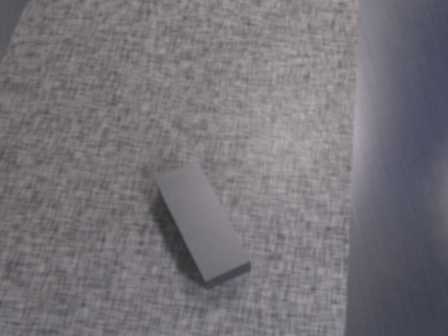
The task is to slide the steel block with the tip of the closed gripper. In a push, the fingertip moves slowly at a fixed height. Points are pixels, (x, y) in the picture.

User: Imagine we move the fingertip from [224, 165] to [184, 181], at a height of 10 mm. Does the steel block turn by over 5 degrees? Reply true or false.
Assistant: true
